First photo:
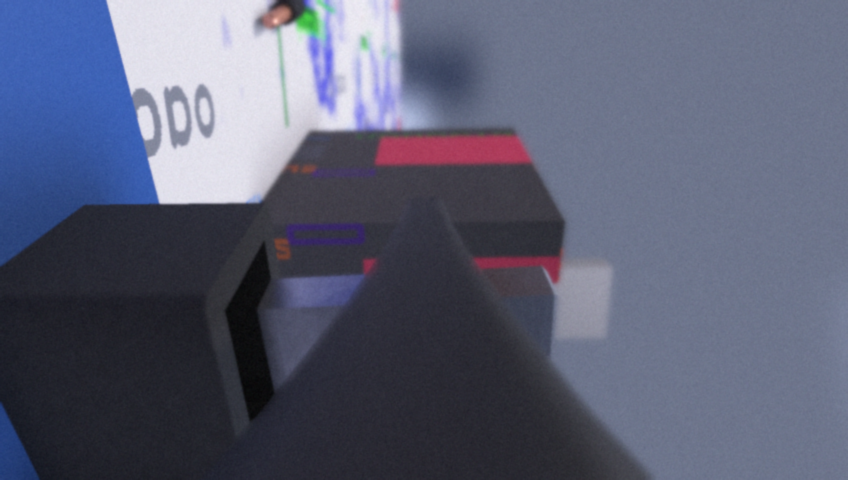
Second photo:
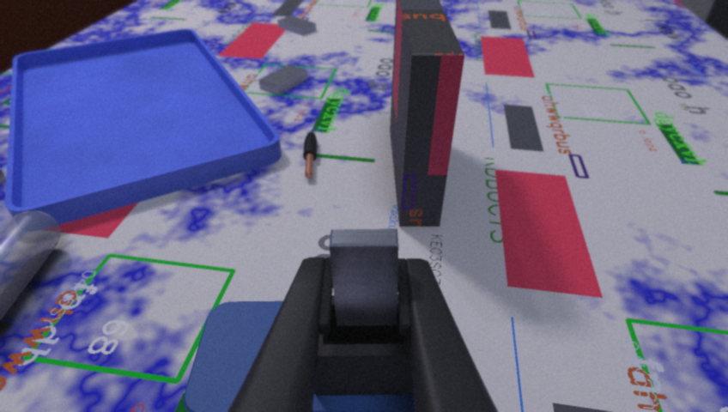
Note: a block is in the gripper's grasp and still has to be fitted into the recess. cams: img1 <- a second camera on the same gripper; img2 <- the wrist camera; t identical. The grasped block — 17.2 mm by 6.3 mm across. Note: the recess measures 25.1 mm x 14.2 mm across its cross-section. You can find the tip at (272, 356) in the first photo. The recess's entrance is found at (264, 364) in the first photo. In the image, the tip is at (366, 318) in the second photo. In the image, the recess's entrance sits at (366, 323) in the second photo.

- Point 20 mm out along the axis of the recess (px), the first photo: (439, 362)
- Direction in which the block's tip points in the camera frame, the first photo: [-1.00, 0.05, 0.00]
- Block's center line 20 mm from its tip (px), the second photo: (365, 270)
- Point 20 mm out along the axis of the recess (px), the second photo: (367, 276)
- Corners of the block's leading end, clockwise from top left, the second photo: (340, 311), (393, 310), (394, 325), (339, 325)
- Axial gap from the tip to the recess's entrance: 0.5 mm
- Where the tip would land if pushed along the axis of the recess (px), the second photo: (366, 319)
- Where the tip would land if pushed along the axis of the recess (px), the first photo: (268, 356)
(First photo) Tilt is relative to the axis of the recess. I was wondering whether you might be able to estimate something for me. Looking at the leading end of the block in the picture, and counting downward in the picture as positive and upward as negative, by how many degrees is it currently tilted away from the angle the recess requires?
+2°
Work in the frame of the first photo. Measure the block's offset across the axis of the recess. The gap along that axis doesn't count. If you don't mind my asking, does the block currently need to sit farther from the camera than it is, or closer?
closer
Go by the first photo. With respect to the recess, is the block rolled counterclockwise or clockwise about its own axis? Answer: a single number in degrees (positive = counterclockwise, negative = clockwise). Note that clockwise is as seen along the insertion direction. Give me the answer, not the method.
-2
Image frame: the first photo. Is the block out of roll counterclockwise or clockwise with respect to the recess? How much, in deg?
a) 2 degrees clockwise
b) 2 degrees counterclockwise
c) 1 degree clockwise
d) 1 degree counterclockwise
a
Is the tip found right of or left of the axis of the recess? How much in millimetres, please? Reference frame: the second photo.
0.0 mm
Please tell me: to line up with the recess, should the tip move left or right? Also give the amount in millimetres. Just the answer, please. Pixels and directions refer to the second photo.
0.0 mm
